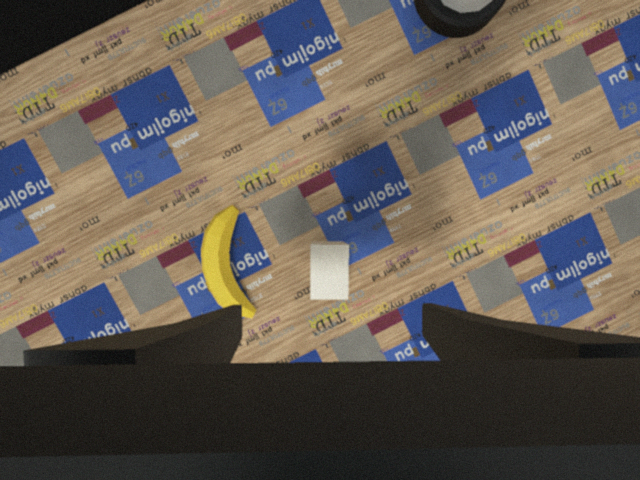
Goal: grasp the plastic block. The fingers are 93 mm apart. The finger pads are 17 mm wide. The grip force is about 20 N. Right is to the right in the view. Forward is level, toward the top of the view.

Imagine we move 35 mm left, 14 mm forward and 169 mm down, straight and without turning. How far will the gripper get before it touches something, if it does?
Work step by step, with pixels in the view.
Path of the gripper's tip: [332, 319] to [290, 256]
Height above the table: 157 mm to -12 mm
After 125 mm, a finger hits the plastic block at [348, 256].
Answer: About 125 mm

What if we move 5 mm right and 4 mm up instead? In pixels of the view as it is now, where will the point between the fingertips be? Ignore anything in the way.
[342, 323]

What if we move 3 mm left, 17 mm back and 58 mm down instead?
[323, 315]

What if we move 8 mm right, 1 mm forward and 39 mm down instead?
[341, 298]

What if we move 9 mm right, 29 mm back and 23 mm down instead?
[345, 354]
